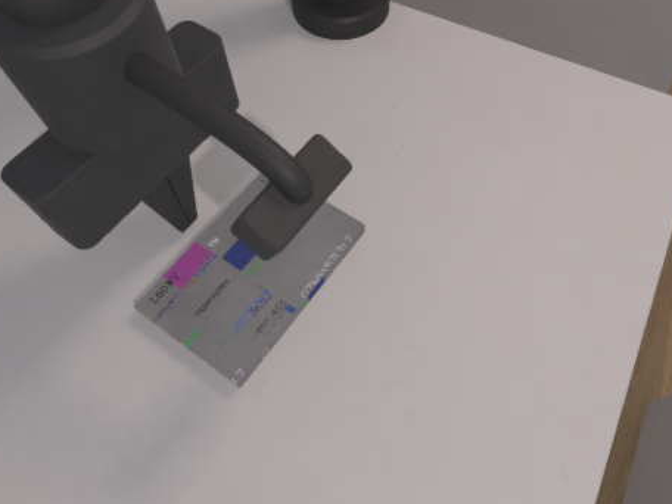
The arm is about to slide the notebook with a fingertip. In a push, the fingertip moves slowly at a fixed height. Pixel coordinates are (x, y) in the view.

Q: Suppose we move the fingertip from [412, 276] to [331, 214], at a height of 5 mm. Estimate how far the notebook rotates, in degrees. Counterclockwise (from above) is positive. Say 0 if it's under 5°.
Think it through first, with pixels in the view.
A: In the view, it goes mostly left.
The center of mass is at [254, 267].
The push's line passes above the center of mass.
Pushing left, above the center of mass, turns it counterclockwise.
Answer: 15
